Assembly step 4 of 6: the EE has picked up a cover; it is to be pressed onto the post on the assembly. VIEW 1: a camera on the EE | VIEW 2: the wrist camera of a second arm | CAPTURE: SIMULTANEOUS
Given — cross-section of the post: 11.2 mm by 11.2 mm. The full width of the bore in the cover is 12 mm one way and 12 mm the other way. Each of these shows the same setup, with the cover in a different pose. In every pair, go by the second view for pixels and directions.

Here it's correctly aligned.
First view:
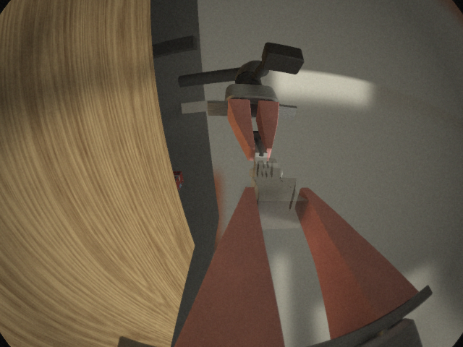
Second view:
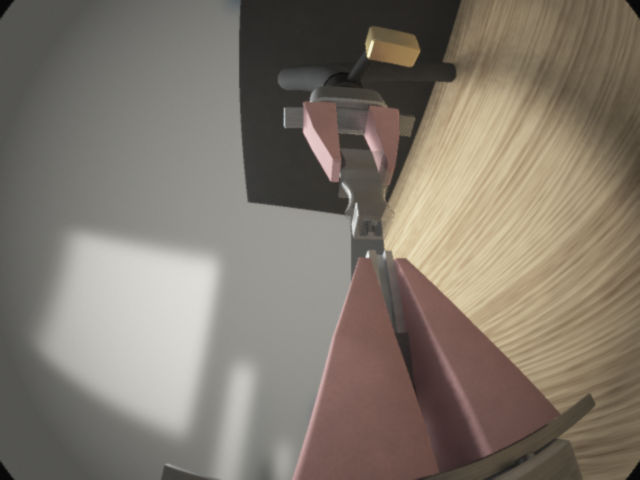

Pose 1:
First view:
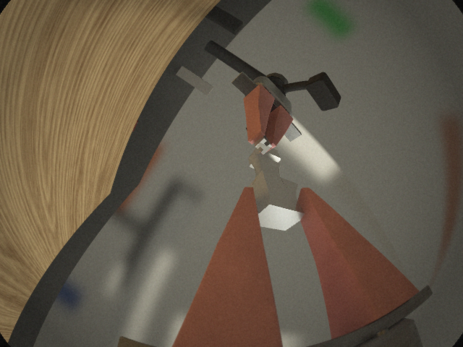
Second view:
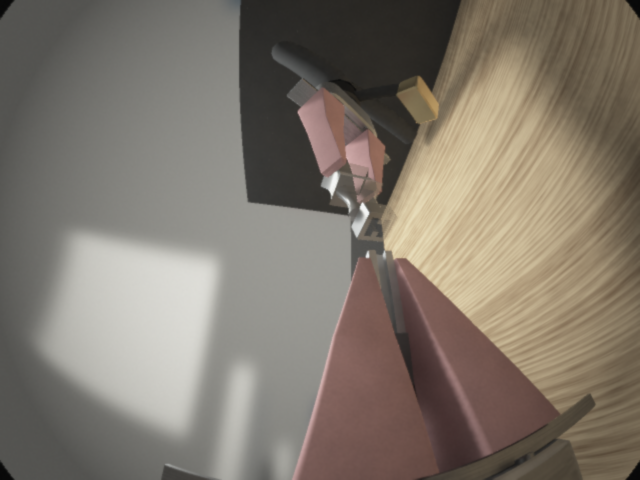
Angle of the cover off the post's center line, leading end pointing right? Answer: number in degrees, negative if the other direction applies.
15
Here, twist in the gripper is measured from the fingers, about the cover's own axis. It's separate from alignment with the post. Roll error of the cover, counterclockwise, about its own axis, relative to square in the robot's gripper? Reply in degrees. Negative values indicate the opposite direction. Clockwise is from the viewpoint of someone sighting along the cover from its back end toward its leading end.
-25
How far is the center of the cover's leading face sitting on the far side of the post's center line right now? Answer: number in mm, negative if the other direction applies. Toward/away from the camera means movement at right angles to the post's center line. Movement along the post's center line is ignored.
3.2
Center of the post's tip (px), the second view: (377, 257)

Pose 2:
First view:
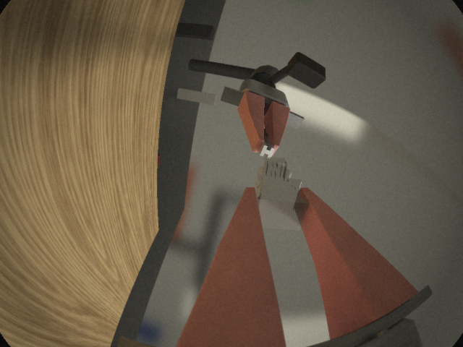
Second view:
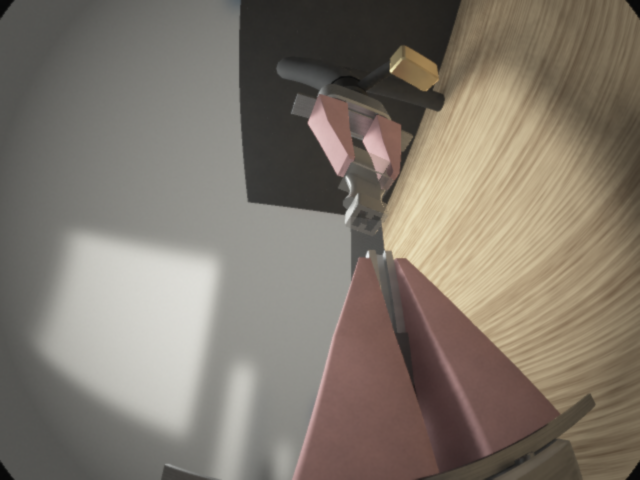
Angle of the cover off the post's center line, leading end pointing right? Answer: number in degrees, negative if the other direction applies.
-6
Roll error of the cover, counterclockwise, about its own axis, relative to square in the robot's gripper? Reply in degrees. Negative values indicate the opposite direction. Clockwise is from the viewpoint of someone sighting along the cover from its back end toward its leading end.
0
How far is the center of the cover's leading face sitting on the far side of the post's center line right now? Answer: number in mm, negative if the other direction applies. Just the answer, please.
1.7
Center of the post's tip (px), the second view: (377, 257)

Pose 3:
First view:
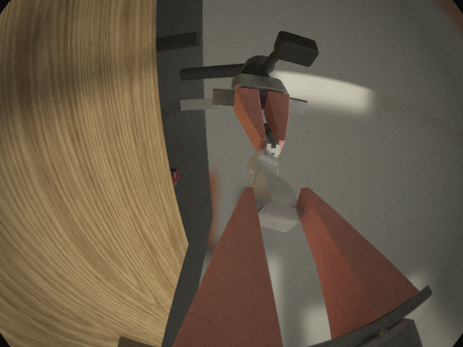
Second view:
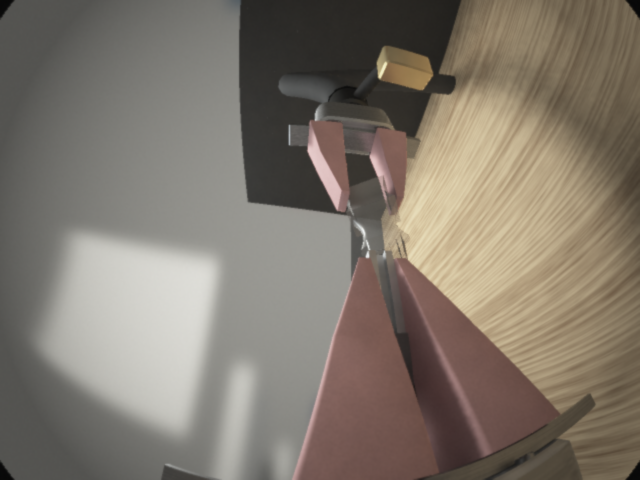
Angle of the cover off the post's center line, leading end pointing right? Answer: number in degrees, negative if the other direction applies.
7
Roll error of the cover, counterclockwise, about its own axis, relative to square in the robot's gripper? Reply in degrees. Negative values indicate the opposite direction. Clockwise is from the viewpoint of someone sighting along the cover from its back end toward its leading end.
-28
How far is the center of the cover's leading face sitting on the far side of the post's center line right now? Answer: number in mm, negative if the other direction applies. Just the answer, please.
10.2
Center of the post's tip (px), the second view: (377, 257)

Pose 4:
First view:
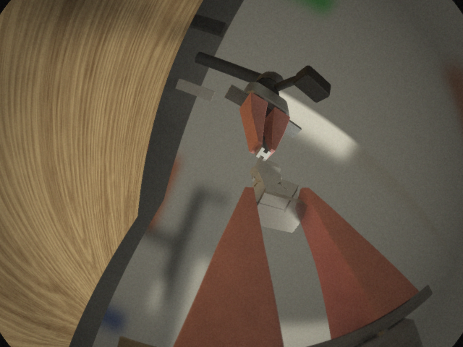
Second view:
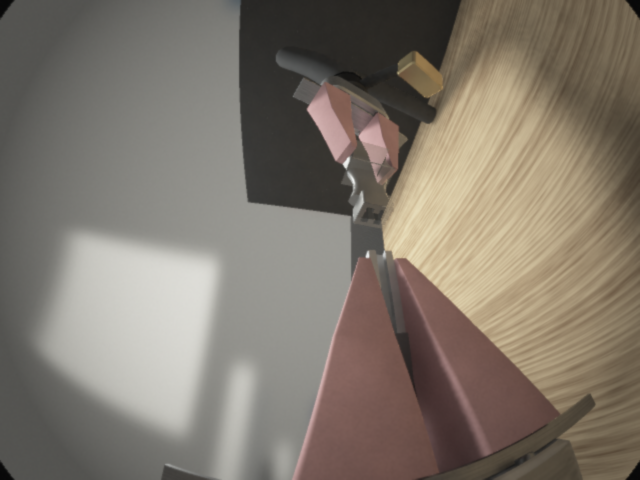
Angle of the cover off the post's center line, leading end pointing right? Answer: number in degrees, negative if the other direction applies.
-3
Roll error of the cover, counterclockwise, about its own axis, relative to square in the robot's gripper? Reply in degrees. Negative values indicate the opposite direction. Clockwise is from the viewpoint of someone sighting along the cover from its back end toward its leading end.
-17
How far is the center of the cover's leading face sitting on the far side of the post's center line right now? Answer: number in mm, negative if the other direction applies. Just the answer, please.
3.6
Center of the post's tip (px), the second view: (377, 257)
